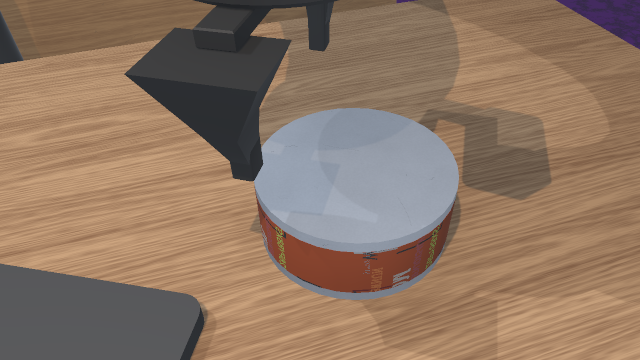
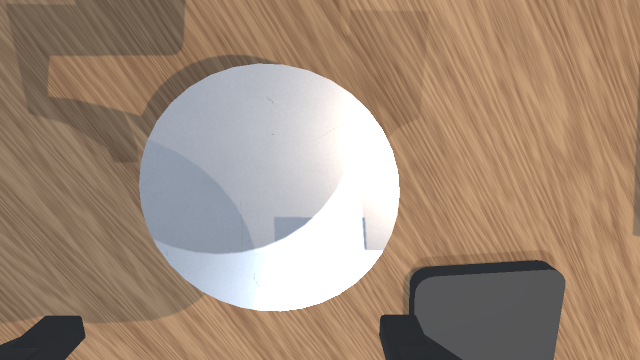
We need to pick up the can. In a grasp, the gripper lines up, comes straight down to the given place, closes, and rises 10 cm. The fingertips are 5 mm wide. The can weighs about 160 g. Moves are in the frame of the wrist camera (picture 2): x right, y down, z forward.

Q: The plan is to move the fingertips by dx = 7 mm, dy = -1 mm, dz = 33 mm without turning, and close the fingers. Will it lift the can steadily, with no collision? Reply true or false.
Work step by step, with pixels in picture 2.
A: Open fingertips: [163, 285] and [381, 285]
Their height above the table: 27 mm
Way in: clear.
The fingers overlap it by 8 mm from their tips.
They meet a corner or a slope.
That's too steep for friction to hold.
Answer: false
